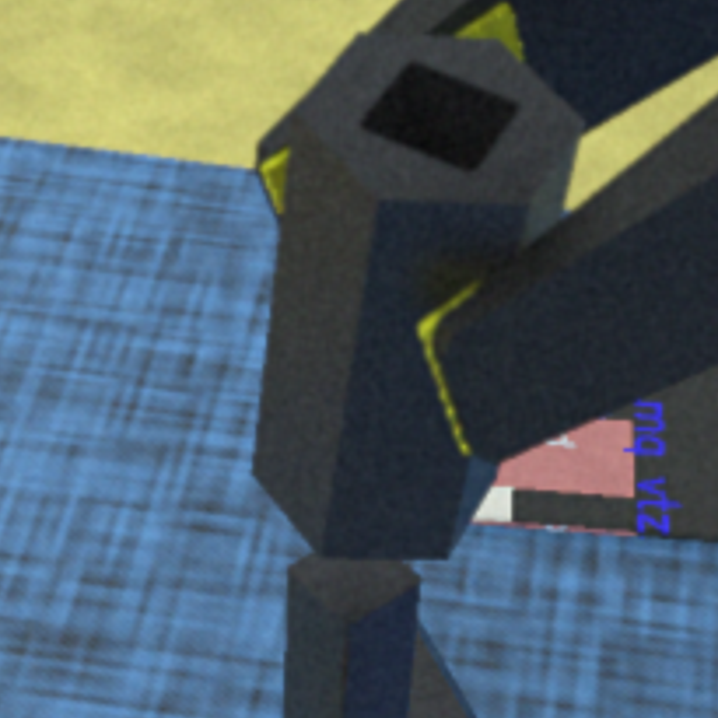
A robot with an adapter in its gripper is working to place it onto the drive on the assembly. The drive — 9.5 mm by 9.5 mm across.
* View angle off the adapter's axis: 42 degrees
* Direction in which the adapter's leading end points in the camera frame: [-0.13, 0.65, 0.75]
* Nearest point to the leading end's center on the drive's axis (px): x=360, y=481
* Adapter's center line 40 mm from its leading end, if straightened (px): x=400, y=111
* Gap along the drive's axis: 12 mm
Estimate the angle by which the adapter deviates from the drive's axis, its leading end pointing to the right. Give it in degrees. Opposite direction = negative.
-4
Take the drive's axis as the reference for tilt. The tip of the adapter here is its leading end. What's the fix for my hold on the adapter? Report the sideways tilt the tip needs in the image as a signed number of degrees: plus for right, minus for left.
4°
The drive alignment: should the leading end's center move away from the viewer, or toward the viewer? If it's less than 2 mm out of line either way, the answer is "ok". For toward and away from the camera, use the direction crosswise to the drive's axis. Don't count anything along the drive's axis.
ok
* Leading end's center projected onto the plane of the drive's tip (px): x=368, y=570
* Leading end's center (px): x=374, y=478
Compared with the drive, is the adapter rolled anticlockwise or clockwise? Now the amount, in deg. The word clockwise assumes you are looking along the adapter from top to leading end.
Anticlockwise, 24 degrees
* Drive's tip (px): x=354, y=573
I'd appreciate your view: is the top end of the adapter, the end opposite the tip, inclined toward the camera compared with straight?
Yes
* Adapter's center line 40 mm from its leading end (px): x=436, y=138
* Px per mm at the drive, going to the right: 10.5
